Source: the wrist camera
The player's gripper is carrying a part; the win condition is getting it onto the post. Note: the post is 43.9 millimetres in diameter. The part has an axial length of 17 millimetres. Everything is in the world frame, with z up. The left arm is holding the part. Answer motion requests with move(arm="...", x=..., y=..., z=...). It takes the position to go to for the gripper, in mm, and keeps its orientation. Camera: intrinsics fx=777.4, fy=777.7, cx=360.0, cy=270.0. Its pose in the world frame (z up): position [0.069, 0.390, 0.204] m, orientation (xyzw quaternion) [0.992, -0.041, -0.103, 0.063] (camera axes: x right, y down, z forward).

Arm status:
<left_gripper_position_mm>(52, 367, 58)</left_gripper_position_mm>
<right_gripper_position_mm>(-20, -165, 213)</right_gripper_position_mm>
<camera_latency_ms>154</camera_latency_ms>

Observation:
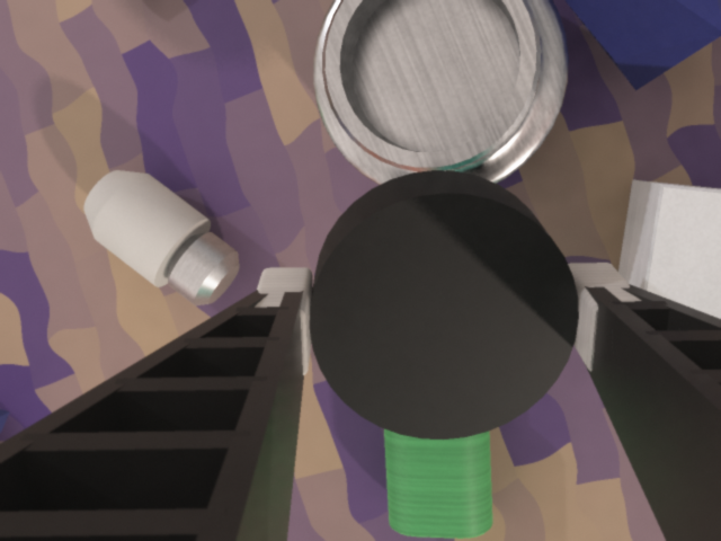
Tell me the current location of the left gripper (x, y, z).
(52, 367, 58)
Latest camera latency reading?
154 ms
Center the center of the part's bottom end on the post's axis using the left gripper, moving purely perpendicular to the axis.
move(arm="left", x=53, y=411, z=58)
